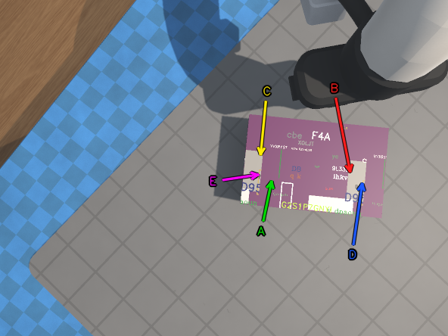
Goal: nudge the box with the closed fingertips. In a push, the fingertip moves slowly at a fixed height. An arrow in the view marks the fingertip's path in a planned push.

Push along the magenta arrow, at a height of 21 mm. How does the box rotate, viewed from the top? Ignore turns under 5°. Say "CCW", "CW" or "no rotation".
no rotation
